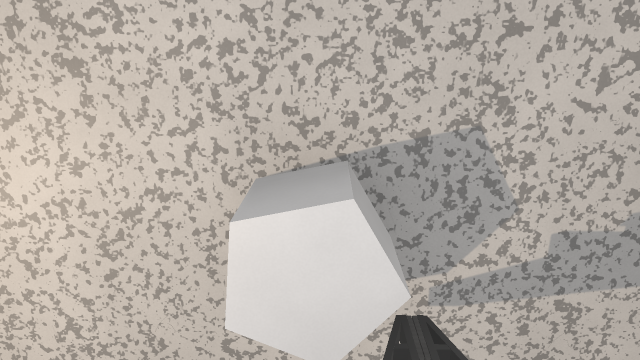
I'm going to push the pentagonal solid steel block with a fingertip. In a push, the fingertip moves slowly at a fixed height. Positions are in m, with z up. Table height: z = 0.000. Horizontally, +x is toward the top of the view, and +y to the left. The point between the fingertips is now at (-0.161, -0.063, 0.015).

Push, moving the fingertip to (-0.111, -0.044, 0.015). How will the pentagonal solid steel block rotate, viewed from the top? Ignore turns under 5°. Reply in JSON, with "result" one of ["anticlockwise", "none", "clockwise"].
{"result": "anticlockwise"}

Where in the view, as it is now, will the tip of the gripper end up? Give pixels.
(365, 206)
